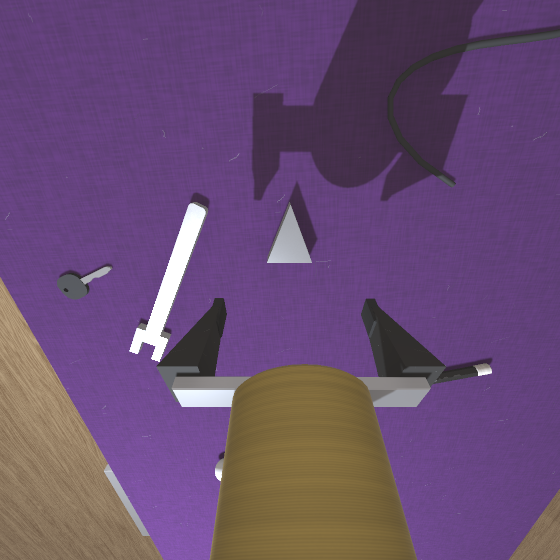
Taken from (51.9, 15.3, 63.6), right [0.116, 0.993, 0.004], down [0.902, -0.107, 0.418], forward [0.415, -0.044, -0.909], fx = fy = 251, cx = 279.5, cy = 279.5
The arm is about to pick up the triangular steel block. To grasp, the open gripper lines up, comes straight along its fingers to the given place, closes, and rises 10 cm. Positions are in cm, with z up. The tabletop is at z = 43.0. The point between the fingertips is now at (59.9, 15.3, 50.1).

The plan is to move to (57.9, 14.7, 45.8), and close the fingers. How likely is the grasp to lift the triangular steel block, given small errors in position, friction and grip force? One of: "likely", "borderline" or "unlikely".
unlikely
